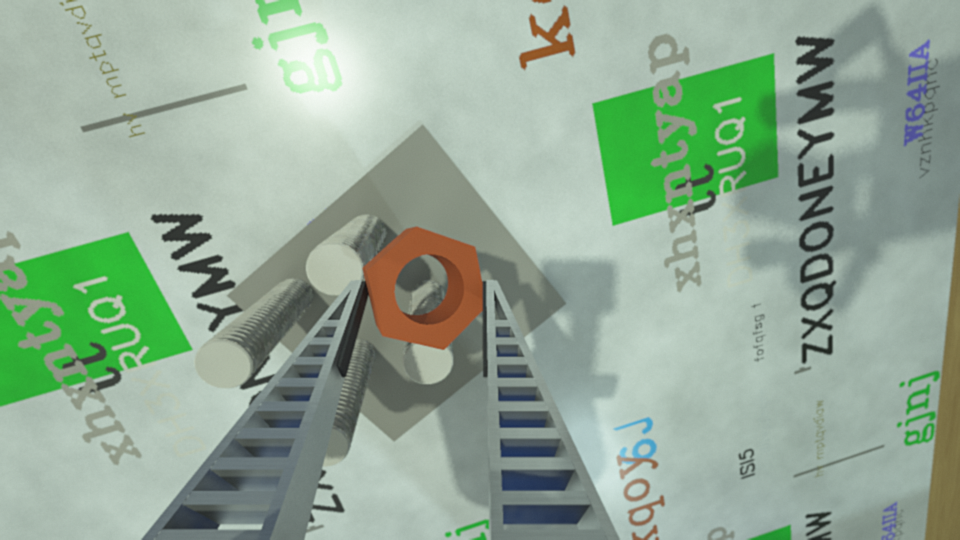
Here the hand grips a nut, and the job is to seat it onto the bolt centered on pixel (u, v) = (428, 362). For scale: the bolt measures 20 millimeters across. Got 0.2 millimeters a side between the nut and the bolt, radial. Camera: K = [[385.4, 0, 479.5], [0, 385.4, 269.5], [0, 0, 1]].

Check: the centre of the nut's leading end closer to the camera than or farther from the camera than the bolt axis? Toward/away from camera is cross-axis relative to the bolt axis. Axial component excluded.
closer
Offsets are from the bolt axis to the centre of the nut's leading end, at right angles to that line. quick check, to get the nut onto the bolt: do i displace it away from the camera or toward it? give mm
away from the camera, 34.7 mm
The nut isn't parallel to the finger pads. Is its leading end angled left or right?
left
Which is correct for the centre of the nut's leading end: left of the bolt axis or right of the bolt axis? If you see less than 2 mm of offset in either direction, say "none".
left
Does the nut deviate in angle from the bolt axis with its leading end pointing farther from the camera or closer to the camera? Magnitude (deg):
farther, 12.1 degrees
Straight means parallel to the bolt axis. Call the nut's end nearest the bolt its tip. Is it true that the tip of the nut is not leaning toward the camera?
Yes
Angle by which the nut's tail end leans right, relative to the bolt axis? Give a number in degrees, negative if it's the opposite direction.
+13.0
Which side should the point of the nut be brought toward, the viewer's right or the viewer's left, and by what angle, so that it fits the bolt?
The viewer's right, 13.0°
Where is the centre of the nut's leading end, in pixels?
(418, 284)
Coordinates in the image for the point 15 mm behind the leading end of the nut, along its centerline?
(428, 288)
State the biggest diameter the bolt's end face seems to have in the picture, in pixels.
48 px
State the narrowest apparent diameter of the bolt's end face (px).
42 px
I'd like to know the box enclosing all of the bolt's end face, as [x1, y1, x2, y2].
[404, 341, 451, 383]
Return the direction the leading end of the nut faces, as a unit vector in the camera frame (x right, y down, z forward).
[-0.36, -0.06, 0.93]
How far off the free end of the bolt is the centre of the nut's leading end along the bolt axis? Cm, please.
1.12 cm
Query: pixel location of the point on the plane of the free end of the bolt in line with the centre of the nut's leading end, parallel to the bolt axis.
(418, 274)
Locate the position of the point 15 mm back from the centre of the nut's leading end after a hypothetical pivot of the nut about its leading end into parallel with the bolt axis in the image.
(416, 299)
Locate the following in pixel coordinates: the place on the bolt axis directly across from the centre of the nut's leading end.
(428, 378)
